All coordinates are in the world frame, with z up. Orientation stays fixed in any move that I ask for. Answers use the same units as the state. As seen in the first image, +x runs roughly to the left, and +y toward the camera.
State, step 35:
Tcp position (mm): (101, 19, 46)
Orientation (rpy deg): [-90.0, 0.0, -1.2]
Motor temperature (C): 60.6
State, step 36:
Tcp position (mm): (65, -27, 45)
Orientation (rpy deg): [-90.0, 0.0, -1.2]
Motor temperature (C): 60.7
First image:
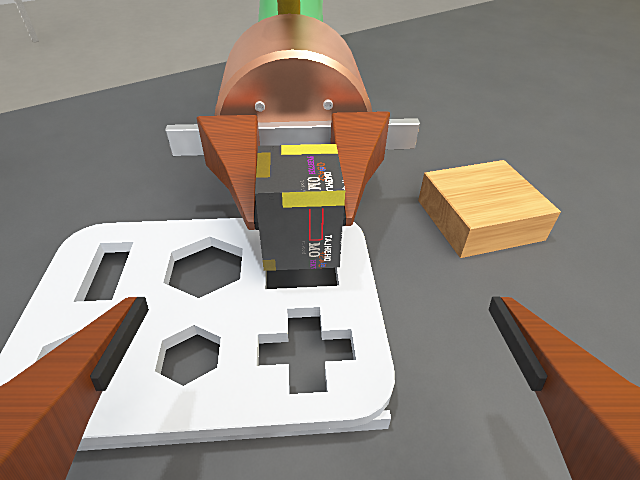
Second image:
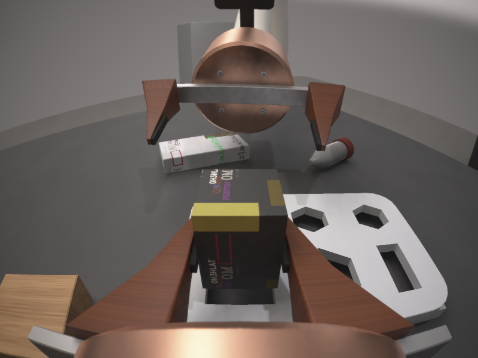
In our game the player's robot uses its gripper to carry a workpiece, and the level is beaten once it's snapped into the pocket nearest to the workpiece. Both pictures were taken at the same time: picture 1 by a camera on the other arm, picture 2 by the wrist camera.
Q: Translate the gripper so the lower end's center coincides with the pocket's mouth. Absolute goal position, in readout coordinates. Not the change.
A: (65, -27, 33)
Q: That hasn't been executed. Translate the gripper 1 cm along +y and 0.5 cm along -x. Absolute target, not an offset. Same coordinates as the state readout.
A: (60, -17, 45)
